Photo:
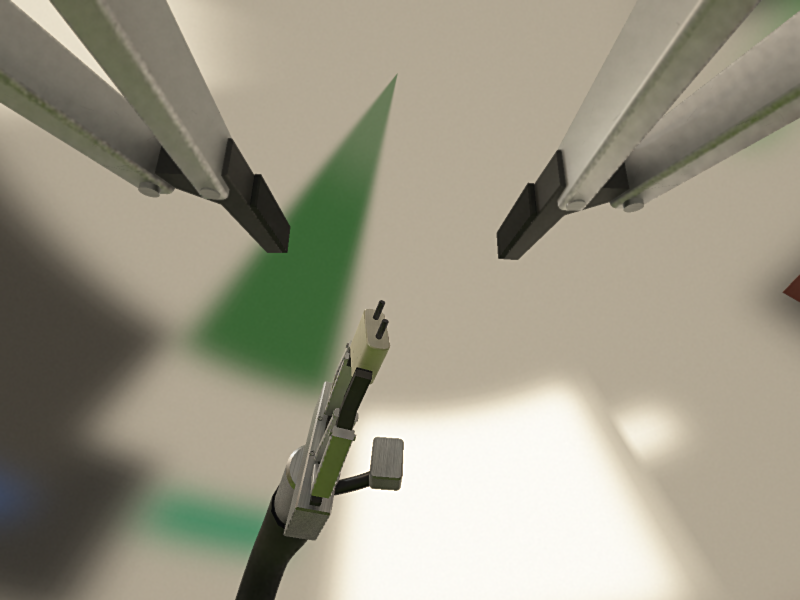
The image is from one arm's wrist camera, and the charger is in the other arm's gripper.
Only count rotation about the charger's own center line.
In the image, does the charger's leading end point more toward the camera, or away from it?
Toward
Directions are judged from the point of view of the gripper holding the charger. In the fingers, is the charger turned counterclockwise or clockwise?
Clockwise
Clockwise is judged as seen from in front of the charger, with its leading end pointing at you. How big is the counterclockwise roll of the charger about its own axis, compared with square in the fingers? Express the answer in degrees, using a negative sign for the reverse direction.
+9
